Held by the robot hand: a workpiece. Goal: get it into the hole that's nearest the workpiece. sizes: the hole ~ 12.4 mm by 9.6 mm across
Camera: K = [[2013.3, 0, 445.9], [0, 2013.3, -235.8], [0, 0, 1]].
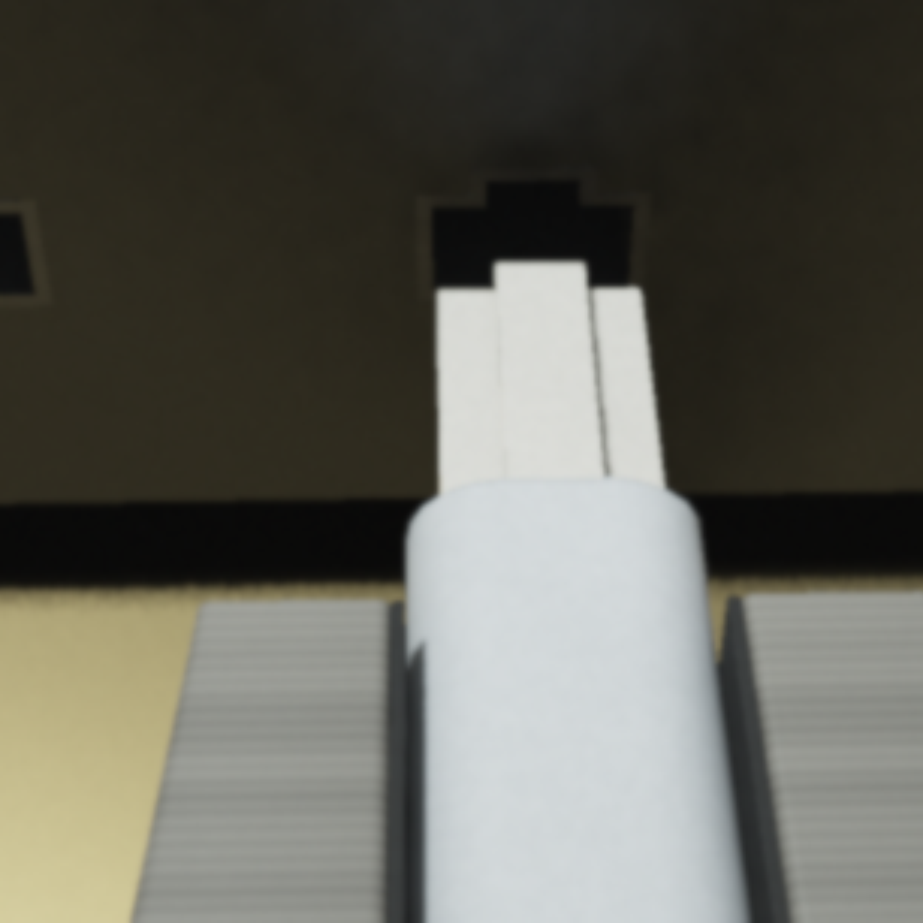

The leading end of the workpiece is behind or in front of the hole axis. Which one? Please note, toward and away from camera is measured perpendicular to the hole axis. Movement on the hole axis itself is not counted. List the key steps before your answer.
Tip at (537, 325), hole at (531, 247)
Gap along the axis ≈ 7.0 mm
Pushed straight in, it lands at (531, 236)
Its miss has a component of 11.1 px toward the viewer
Scale that way ≈ 11.29 px/mm
Offset = 11.1 / 11.29 = 1.0 mm
Final answer: In front
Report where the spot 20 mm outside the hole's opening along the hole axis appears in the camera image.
(550, 529)
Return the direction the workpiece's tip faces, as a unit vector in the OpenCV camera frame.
[-0.01, -0.56, 0.83]
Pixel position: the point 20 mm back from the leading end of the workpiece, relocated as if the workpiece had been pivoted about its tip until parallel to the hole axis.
(557, 637)
